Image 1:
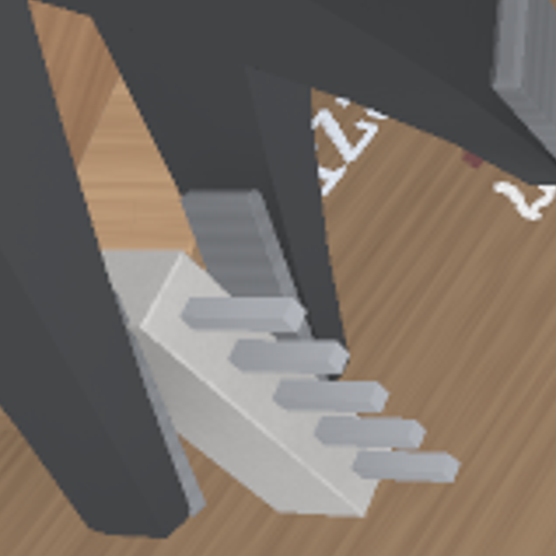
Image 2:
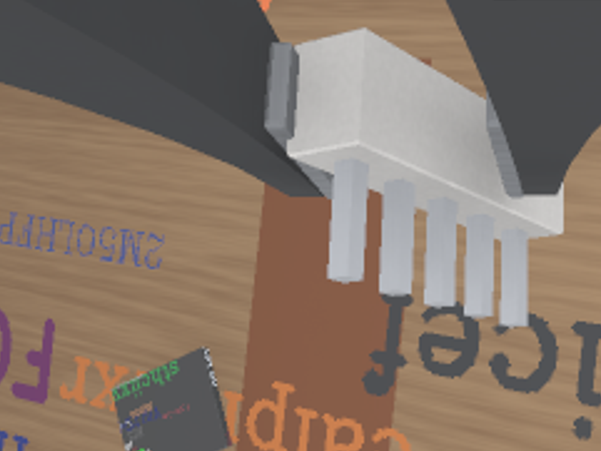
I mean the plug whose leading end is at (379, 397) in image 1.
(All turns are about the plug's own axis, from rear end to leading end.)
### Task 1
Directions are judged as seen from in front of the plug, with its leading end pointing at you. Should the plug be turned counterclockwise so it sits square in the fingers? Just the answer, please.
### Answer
No
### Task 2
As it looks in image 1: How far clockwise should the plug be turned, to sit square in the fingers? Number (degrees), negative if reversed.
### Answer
27
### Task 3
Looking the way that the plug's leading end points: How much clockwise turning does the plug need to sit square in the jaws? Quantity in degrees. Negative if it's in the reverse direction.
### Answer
-27
